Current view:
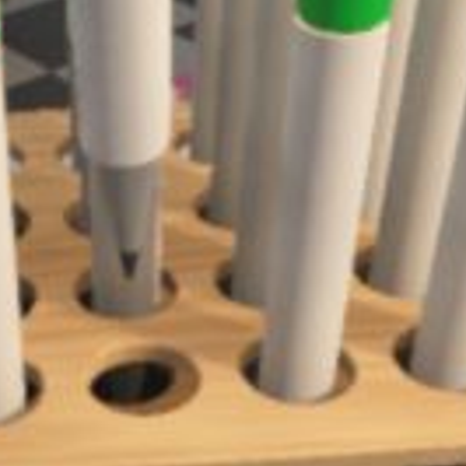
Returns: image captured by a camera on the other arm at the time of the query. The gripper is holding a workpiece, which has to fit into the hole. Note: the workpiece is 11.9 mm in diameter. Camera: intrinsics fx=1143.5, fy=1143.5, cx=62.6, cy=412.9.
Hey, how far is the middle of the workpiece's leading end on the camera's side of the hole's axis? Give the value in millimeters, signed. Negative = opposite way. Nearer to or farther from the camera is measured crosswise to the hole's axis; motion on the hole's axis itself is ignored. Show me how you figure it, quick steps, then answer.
Bottom at (129, 276), hole at (142, 377)
Gap along the axis ≈ 17.7 mm
Pushed straight in, it lands at (129, 367)
Its miss has a component of 9.6 px farther from the camera
Scale that way ≈ 3.93 px/mm
Offset = 9.6 / 3.93 = 2.4 mm
Final answer: -2.4
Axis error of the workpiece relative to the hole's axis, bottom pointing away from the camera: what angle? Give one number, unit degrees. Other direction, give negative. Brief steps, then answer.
Bottom at (129, 276)
30 mm back along its center line: (123, 112)
If it were straight, that would be at (130, 90)
The difference has a component of 18.5 px closer to the camera
At about 3.43 px/mm, that's 18.5 / 3.43 = 5.4 mm
Its tail end leans asin(5.4 / 30) = 10° that way, so its bottom points farther from the camera
Final answer: 10
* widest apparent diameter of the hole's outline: 114 px
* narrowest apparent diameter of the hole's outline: 72 px
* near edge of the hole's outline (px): (142, 414)
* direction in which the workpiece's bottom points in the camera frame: [0.07, 0.62, 0.78]
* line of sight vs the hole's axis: 51 degrees
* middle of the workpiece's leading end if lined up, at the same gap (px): (143, 285)
